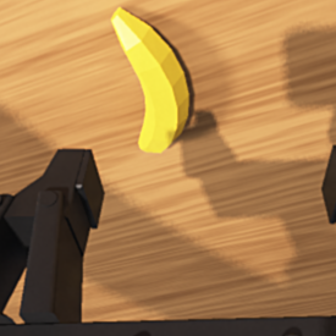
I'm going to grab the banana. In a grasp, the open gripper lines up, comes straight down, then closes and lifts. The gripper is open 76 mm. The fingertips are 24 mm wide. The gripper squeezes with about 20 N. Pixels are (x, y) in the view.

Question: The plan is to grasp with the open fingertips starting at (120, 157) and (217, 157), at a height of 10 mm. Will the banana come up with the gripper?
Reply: No
